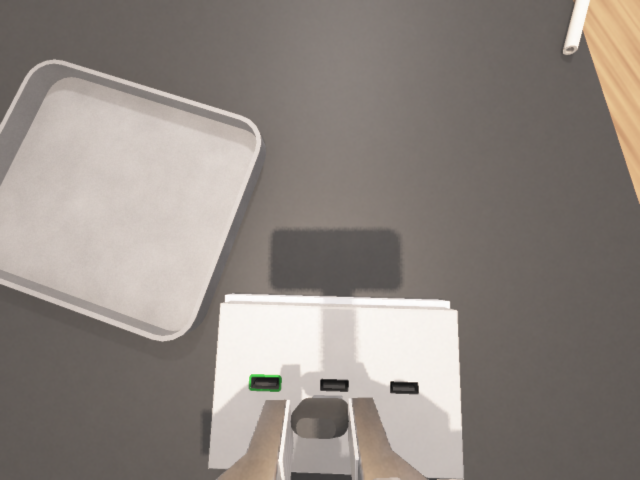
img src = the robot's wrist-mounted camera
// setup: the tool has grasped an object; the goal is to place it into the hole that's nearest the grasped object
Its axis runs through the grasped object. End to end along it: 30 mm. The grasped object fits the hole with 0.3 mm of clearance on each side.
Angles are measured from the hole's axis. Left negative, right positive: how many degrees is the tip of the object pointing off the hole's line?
7°

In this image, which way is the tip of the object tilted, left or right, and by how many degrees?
Right, 7 degrees

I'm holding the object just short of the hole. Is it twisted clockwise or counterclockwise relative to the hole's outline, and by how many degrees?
Counterclockwise, 3 degrees.

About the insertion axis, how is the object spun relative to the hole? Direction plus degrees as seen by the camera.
CCW 3°

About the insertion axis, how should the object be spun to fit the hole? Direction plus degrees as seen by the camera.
CW 3°

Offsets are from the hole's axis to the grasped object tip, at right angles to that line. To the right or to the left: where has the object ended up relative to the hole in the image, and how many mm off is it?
To the left, 3.2 mm

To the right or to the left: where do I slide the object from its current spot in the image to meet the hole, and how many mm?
To the right, 3.2 mm

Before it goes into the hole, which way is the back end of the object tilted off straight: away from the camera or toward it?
The back end is tilted 12° toward the camera.

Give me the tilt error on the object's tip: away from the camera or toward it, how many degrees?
Away from the camera, 12°

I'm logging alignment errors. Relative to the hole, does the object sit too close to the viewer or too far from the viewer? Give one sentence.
It sits too far from the viewer.
